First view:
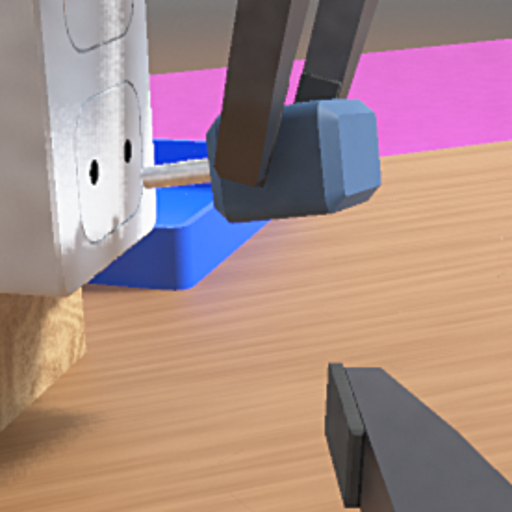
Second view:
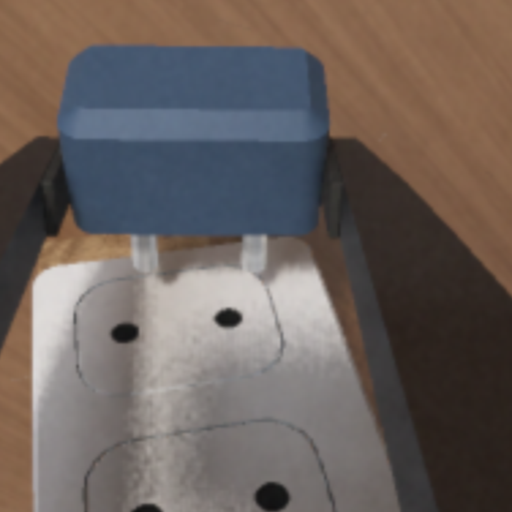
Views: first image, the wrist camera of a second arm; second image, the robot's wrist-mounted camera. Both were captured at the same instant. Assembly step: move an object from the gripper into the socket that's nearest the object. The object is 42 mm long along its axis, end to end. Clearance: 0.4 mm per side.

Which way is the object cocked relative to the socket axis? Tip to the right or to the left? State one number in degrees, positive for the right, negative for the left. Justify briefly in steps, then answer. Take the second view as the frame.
Tip at (199, 264)
30 mm back along its center line: (196, 137)
If it were straight, that would be at (192, 120)
The difference has a component of 2.8 px to the right
At about 6.51 px/mm, that's 2.8 / 6.51 = 0.4 mm
Its back end leans asin(0.4 / 30) = 1° that way, so its tip points to the left
Answer: -1
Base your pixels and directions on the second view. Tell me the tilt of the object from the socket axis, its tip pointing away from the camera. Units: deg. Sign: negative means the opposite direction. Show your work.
If it were straight, the object would be seen about 48° from end-on
It's seen about 40° from end-on
Its back end leans 48 - 40 = 8° nearer to the camera, so its tip points further from the camera
Answer: 8
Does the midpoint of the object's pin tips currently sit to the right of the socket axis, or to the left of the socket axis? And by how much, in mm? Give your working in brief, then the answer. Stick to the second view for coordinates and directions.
Tip at (199, 264), socket at (177, 325)
Gap along the axis ≈ 12.8 mm
Pushed straight in, it lands at (202, 316)
Its miss has a component of 25.9 px to the right
Scale that way ≈ 5.46 px/mm
Offset = 25.9 / 5.46 = 4.7 mm
Answer: right, 4.7 mm
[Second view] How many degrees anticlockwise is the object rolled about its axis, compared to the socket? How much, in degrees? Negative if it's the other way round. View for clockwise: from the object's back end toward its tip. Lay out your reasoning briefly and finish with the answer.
Across its tip, its midline runs from (133, 264) to (265, 265)
Matched to the socket, that would run from (133, 273) to (264, 256)
So it's rolled about 10° clockwise
Answer: -10
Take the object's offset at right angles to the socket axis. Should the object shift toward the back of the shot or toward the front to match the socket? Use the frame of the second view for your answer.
Toward the front
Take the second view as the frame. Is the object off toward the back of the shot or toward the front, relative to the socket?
Toward the back
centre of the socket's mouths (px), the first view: (111, 161)
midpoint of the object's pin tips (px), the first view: (161, 175)
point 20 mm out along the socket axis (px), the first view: (201, 164)
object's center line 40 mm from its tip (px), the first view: (352, 153)
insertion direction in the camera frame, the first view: [-0.95, -0.10, 0.30]
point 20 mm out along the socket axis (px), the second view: (170, 241)
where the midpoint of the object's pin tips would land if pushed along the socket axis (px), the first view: (103, 173)
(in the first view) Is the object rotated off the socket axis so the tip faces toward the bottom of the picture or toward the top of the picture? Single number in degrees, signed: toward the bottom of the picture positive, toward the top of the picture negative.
8
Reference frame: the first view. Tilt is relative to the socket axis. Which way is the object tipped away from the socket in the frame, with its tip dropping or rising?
dropping
